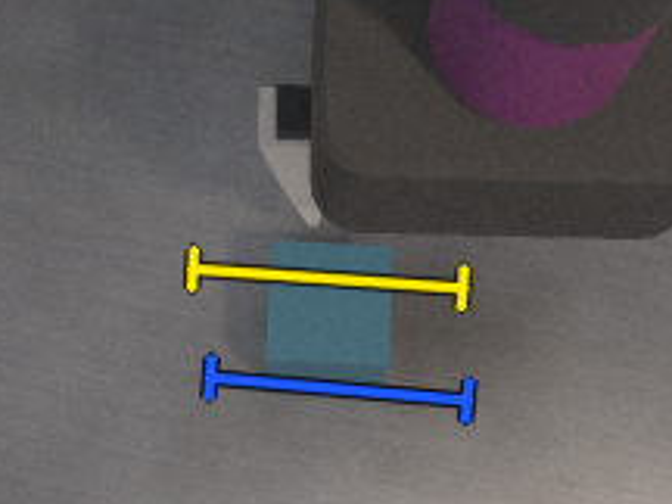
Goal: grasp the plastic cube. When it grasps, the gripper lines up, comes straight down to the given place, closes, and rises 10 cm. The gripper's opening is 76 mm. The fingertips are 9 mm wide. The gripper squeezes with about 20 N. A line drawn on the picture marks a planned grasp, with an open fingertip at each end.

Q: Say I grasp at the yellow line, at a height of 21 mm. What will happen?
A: It's held firmly, and lifts cleanly.
